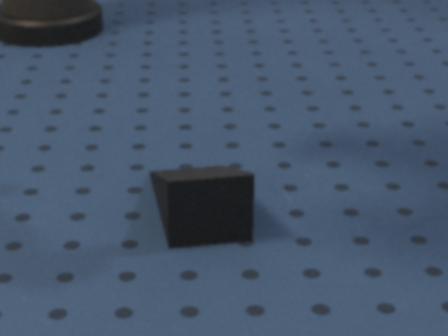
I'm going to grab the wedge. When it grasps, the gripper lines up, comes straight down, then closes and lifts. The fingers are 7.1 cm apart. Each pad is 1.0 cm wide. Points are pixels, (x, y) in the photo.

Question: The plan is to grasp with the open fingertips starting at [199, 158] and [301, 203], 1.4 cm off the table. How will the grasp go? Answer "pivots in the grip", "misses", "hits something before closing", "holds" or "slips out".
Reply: slips out
